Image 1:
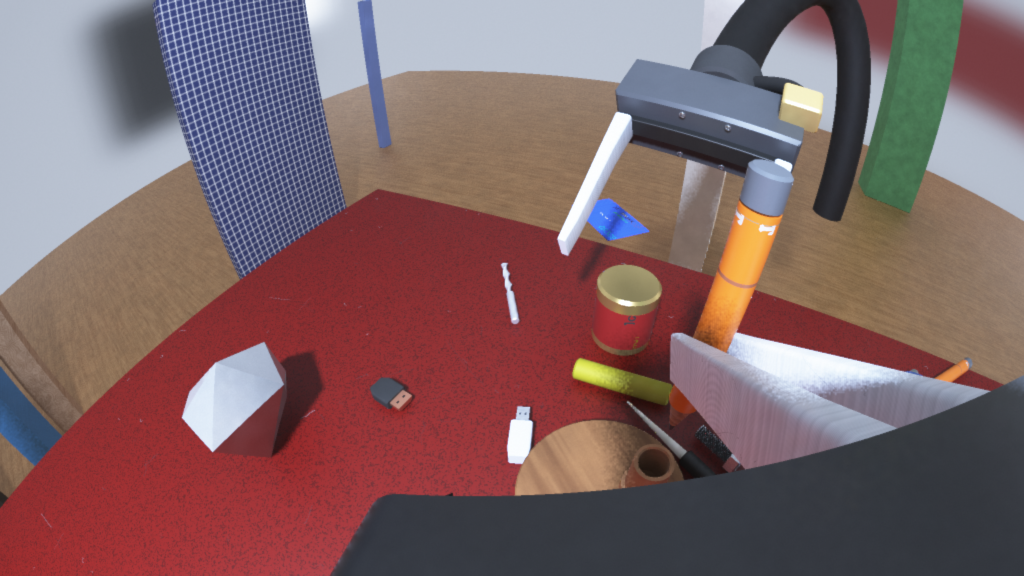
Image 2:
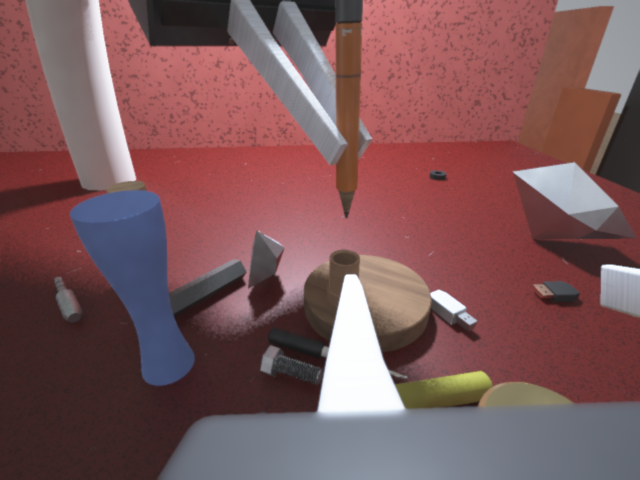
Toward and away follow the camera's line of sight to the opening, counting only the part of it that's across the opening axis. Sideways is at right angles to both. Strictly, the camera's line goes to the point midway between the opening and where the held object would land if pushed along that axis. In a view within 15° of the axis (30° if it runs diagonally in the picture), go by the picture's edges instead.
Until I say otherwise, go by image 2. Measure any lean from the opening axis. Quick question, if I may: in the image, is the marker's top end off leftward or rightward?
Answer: It is off 2° leftward.
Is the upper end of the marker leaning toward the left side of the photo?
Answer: Yes
